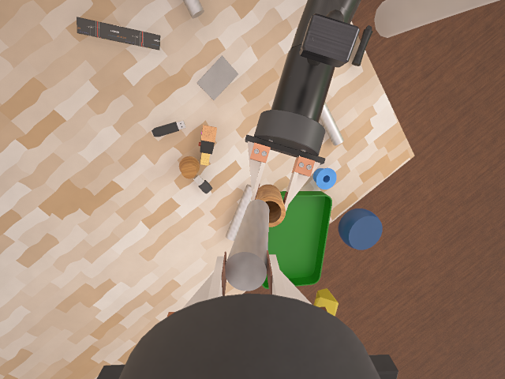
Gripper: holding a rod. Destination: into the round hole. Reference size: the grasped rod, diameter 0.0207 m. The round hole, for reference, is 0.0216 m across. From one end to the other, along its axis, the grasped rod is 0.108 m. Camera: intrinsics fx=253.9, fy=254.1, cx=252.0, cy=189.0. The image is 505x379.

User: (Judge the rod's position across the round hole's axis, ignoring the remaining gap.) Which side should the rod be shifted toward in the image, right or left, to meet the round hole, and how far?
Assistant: Right, 10.8 mm
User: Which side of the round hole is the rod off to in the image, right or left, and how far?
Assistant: Left, 10.8 mm
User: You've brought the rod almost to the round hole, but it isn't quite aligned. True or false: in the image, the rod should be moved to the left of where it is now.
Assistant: False
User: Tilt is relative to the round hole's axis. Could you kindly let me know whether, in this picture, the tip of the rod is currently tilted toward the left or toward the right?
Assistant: The tip is tilted toward the right.
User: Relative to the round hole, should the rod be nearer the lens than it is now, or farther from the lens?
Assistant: Farther
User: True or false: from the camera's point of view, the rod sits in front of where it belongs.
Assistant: True
